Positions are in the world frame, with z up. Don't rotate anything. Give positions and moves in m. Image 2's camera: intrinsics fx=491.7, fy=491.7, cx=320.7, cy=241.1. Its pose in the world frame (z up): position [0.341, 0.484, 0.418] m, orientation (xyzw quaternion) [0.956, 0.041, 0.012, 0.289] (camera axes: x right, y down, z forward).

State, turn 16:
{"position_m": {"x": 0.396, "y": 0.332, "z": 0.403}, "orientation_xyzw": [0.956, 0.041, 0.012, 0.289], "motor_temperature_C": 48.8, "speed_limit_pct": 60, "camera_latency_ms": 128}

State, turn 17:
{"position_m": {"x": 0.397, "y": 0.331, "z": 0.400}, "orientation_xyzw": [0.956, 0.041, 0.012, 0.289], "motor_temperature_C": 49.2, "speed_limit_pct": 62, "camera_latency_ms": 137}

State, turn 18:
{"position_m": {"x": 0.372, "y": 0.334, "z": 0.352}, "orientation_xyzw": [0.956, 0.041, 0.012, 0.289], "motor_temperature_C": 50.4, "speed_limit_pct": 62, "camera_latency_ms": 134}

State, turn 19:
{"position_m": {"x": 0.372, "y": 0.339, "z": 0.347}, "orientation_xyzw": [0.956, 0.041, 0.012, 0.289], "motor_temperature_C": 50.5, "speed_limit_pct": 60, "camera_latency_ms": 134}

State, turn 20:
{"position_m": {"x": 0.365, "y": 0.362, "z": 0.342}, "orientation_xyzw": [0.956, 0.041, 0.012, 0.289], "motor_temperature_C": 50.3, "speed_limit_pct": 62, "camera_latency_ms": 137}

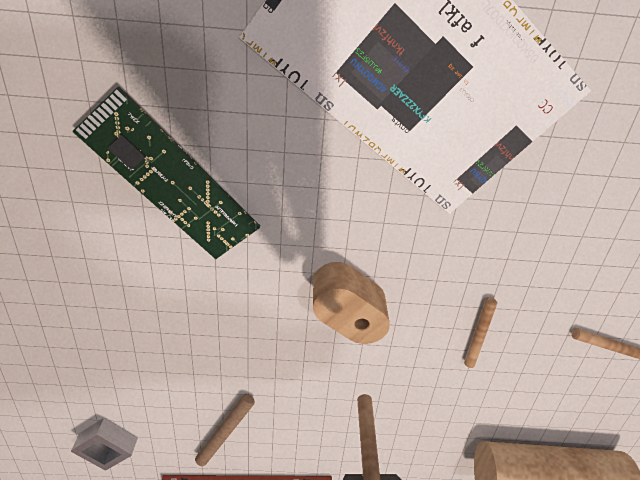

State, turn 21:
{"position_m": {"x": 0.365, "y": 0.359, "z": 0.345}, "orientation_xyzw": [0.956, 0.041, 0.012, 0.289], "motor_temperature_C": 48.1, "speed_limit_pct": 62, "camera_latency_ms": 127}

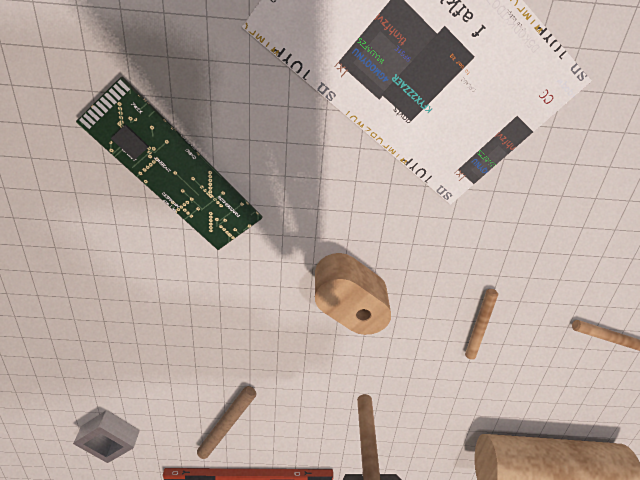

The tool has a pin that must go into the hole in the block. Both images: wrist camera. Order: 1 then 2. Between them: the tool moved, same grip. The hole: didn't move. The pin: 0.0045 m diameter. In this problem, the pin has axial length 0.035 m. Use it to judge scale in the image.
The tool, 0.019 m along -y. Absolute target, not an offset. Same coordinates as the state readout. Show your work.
Now at {"x": 0.365, "y": 0.359, "z": 0.345}
Move by {"x": 0.000, "y": -0.019, "z": 0.000}
x: 0.365 + 0.000 = 0.365
y: 0.359 - 0.019 = 0.340
z: 0.345 + 0.000 = 0.345
Final answer: {"x": 0.365, "y": 0.340, "z": 0.345}
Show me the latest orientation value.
[0.956, 0.041, 0.012, 0.289]
